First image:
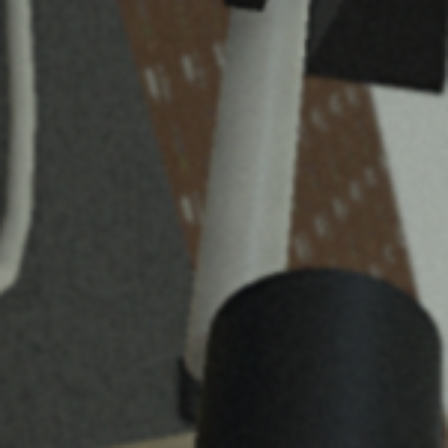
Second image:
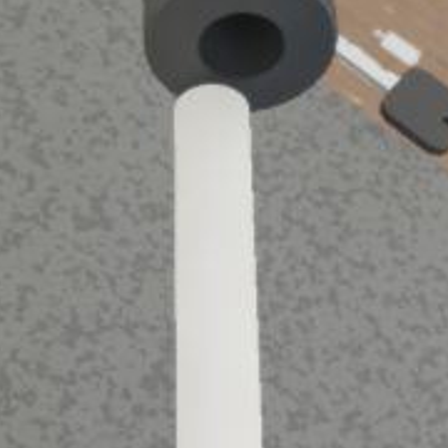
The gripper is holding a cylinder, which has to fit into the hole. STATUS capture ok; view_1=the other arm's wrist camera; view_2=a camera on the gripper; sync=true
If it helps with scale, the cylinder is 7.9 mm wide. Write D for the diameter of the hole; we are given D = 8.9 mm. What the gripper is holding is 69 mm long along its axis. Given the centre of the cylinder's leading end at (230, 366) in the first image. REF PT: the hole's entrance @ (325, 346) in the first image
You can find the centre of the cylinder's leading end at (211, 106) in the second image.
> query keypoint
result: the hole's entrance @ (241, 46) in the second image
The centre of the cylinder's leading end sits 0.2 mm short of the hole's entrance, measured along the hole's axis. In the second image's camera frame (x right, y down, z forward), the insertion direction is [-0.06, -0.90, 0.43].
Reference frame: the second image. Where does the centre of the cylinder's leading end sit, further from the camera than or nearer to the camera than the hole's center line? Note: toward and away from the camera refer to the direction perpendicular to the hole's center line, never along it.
Further
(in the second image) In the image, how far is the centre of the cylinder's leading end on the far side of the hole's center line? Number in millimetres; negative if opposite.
8.1
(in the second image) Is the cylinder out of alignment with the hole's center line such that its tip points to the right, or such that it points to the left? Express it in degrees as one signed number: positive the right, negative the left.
1
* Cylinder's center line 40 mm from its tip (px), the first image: (263, 69)
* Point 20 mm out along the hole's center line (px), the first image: (336, 179)
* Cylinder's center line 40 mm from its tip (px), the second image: (219, 437)
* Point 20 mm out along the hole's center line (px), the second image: (252, 205)
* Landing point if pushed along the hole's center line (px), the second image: (211, 105)
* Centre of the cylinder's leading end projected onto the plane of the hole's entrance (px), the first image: (230, 368)
